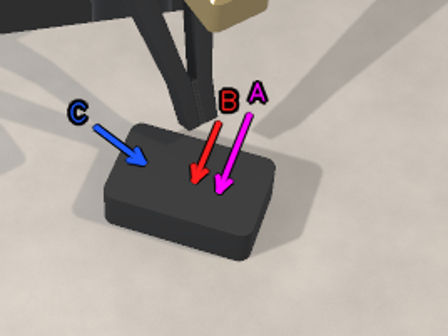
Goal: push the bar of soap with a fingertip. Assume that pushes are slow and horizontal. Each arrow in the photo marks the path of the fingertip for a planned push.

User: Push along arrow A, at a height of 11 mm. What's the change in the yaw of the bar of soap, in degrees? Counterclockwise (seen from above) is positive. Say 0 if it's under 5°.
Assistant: -25
